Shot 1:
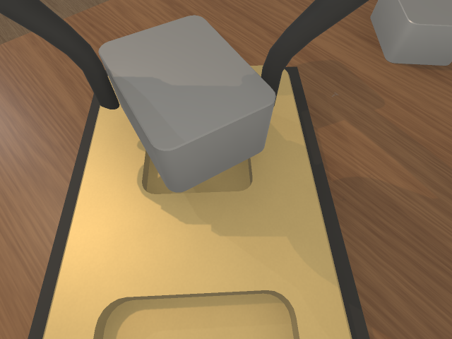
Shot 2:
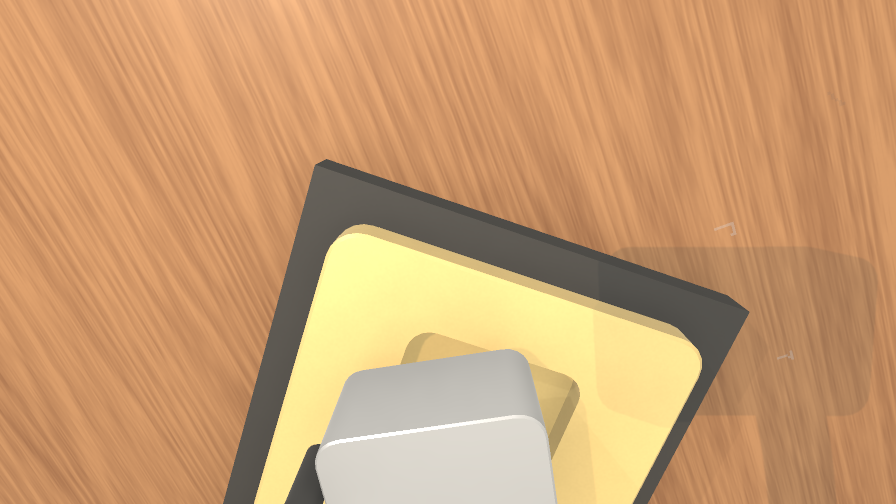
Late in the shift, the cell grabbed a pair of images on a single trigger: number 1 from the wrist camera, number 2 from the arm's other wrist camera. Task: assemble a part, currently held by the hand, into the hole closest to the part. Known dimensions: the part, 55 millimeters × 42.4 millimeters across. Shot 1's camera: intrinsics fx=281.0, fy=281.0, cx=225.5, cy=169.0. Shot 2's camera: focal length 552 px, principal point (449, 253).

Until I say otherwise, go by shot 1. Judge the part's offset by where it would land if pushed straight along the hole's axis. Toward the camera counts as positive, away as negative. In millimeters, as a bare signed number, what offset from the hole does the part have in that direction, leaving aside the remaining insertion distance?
-1.1
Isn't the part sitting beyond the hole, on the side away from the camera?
Yes
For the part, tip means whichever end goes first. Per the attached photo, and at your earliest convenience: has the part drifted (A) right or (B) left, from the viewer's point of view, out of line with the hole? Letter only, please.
B
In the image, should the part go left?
No
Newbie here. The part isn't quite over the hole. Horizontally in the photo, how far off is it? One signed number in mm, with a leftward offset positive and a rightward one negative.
+2.7 mm
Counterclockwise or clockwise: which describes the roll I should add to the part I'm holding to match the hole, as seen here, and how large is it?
Clockwise, 29°.
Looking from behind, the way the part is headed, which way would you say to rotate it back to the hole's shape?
Clockwise.
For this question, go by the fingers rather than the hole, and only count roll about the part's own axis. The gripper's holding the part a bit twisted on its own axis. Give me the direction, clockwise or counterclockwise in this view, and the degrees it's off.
Counterclockwise, 31°
